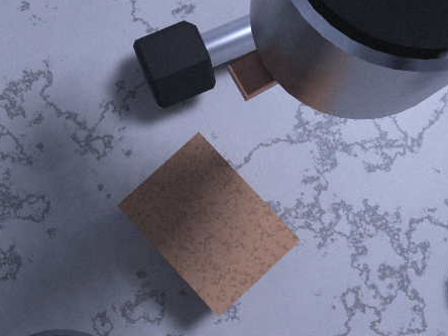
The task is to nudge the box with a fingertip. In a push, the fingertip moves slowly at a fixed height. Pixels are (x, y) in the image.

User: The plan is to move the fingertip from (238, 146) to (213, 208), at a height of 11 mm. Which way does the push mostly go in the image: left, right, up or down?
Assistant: down

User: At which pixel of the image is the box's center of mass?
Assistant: (207, 224)

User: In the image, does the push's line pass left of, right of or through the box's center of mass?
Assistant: Through it

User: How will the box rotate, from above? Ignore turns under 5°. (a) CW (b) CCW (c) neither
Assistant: c
